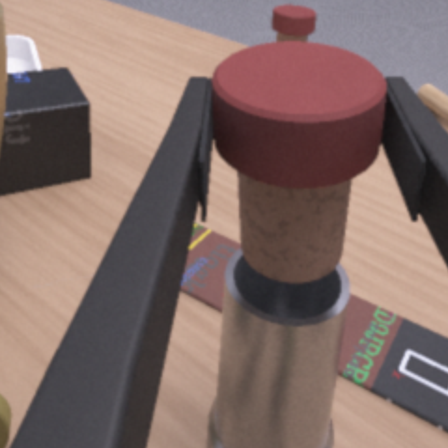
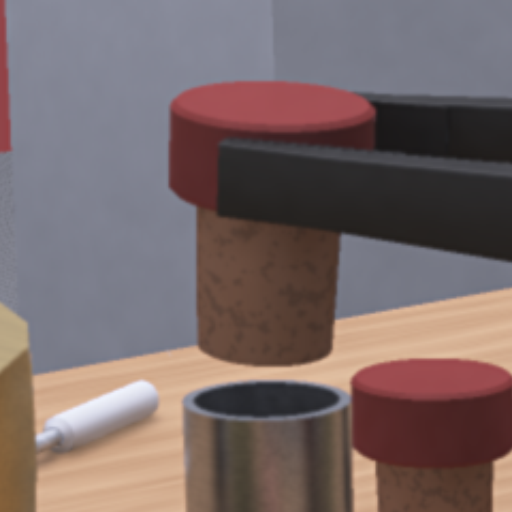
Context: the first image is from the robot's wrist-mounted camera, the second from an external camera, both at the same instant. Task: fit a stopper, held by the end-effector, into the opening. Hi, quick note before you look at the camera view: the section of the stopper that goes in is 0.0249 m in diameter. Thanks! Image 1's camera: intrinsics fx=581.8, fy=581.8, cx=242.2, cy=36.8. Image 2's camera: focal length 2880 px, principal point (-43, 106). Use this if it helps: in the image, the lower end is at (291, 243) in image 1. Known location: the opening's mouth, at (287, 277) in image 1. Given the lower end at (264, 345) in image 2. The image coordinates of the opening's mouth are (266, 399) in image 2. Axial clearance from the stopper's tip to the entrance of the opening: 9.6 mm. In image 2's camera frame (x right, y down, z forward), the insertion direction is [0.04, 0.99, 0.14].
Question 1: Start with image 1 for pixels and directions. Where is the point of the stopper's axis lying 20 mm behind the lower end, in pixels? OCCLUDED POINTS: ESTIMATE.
(294, 171)
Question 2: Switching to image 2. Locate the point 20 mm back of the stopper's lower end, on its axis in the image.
(268, 235)
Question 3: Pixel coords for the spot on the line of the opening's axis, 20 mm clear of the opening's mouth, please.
(263, 287)
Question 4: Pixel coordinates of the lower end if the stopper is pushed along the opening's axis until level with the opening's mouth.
(266, 399)
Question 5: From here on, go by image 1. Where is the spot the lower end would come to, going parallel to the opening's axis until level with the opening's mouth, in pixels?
(287, 277)
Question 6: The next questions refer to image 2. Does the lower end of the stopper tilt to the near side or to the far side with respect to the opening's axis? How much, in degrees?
far side, 5°
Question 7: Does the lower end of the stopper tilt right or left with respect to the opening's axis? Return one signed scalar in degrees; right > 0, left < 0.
-3
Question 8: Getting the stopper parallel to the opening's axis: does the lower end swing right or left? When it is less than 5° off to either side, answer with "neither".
neither
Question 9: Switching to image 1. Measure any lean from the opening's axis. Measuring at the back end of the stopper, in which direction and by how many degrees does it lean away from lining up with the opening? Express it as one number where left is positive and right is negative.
+3°
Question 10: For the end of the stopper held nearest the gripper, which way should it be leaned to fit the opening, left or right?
right
